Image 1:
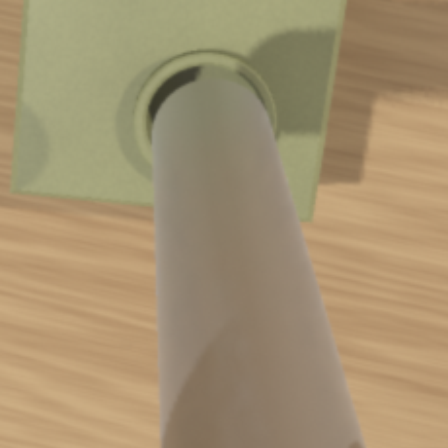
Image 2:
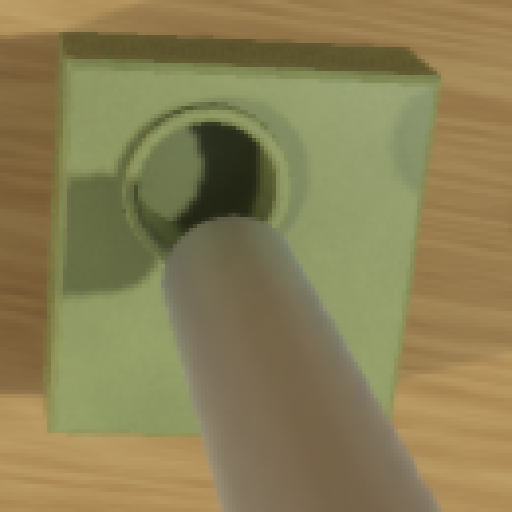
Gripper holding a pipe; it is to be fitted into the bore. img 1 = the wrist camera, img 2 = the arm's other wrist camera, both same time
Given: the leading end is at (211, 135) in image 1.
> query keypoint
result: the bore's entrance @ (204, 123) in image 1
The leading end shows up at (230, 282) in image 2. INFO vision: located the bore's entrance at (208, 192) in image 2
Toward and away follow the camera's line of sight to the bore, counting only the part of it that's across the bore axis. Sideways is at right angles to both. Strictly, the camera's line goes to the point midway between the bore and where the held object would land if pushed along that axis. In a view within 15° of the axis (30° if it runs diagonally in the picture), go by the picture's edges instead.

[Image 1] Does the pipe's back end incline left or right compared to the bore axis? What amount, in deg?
Right, 1°
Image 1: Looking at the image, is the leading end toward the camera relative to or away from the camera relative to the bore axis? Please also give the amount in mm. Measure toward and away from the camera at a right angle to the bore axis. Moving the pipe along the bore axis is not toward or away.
Toward, 4.9 mm
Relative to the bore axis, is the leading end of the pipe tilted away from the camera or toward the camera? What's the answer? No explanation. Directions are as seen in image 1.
Toward
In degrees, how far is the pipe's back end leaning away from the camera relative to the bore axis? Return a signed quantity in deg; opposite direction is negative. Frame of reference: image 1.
+2
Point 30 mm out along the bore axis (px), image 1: (210, 178)
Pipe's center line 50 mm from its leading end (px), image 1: (232, 270)
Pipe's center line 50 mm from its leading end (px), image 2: (293, 433)
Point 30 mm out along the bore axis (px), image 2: (239, 259)
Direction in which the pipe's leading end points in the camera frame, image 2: [-0.06, -0.39, 0.92]
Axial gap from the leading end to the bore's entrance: 24.4 mm
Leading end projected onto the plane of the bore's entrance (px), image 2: (206, 226)
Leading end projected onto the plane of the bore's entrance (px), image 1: (206, 94)
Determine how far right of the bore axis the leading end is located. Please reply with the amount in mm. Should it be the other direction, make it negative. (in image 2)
-2.1
